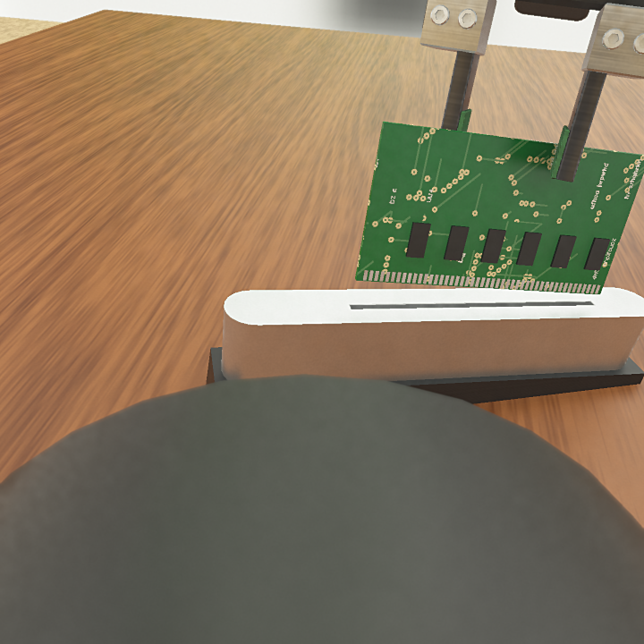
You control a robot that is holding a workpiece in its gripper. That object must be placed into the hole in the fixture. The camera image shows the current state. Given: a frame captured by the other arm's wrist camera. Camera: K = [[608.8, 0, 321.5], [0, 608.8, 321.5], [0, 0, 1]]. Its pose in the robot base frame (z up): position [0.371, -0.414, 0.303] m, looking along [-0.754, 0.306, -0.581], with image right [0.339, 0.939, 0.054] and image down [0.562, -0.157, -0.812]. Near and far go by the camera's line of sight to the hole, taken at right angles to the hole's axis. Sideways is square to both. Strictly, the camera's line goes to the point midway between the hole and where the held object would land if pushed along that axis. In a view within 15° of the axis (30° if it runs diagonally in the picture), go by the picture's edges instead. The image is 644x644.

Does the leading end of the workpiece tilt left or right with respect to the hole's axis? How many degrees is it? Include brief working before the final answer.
Leading end at [483, 287]
50 mm back along its center line: [522, 146]
If it were straight, that would be at [528, 152]
The difference has a component of 7.7 px left
At about 3.21 px/mm, that's 7.7 / 3.21 = 2.4 mm
Its back end leans asin(2.4 / 50) = 3° that way, so its leading end points right
=> Right, 3°
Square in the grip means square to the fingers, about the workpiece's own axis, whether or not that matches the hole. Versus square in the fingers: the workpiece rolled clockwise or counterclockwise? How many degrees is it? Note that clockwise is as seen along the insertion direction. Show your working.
Across its leading end, its midline runs from [362, 280] to [593, 293]
Square in the fingers, that would run from [362, 258] to [618, 320]
So it's rolled about 31° counterclockwise
=> Counterclockwise, 31°
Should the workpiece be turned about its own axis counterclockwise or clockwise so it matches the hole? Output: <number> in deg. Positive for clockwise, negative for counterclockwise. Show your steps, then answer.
Across its leading end, its midline runs from [362, 280] to [593, 293]
Matched to the hole, that would run from [363, 282] to [590, 292]
So it's rolled about 2° clockwise
=> -2
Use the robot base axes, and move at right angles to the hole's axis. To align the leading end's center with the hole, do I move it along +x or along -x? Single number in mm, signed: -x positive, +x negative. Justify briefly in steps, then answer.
Move right ≈ 0.0 mm, along [0.66, 0.75, -0.06]
Move farther from the camera ≈ -0.1 mm, along [-0.75, 0.66, -0.04]
x: 0.0 × 0.66 + -0.1 × -0.75 = 0.1 mm
=> -0.1
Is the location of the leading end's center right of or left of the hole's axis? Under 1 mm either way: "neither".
neither
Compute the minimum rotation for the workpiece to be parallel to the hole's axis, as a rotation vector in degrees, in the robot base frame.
[4, 9, -1]
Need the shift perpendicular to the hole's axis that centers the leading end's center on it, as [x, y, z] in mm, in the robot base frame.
[0.1, 0.0, 0.0]
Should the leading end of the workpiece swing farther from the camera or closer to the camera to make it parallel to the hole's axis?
Farther
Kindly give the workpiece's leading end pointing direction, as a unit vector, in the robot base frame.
[0.15, -0.15, -0.98]
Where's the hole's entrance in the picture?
[478, 304]
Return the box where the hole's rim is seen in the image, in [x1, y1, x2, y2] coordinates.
[353, 301, 591, 308]
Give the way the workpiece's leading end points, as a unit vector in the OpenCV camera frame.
[-0.14, 0.90, 0.41]
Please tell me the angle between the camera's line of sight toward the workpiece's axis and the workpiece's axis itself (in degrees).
72°
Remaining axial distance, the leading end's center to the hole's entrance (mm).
7.4 mm
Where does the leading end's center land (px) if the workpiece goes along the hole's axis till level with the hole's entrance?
[478, 304]
